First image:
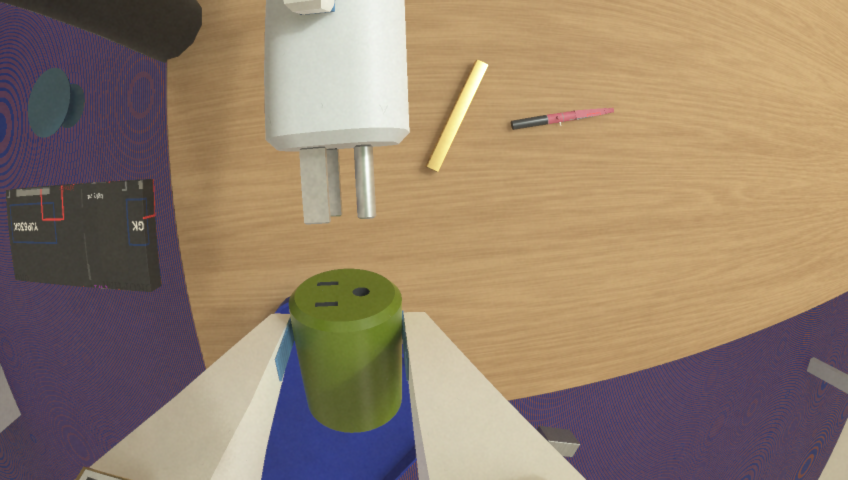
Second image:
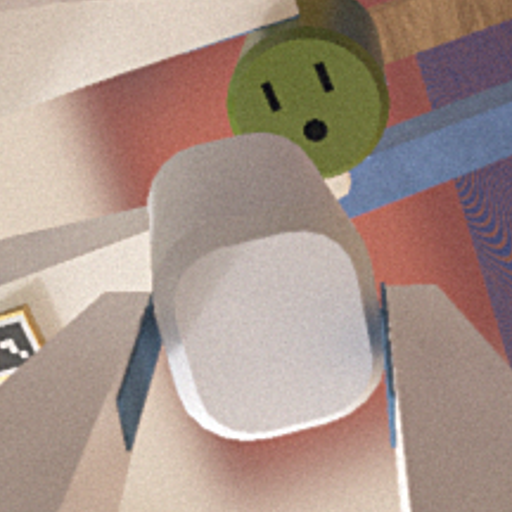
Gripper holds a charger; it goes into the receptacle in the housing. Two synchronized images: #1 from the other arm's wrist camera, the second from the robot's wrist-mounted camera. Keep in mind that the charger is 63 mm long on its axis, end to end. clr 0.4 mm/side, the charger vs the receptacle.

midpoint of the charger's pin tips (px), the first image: (344, 219)
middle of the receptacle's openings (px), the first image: (343, 292)
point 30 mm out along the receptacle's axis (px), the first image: (337, 203)
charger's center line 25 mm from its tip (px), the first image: (338, 119)
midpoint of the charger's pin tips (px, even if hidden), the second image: (230, 195)
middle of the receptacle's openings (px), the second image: (305, 107)
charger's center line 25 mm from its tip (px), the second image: (244, 239)
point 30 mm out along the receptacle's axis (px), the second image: (300, 157)
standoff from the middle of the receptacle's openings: 31 mm
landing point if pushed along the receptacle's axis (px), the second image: (245, 139)
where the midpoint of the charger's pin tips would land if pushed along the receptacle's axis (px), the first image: (350, 320)
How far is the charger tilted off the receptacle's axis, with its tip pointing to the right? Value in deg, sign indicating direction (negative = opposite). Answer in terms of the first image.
1
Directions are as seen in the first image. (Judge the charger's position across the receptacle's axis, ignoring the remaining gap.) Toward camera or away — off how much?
16 mm toward the camera.
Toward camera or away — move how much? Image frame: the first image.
16 mm away from the camera.
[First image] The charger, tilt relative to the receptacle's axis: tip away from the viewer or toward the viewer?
toward
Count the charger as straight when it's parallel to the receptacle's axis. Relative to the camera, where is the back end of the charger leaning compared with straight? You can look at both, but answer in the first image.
Away from the camera
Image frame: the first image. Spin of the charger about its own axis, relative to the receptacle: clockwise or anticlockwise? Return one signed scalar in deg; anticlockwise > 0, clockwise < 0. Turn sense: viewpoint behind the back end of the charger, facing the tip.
-12
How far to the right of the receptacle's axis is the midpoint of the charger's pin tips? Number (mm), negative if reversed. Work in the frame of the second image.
-12
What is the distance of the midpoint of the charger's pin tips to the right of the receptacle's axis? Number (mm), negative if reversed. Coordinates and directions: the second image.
-12
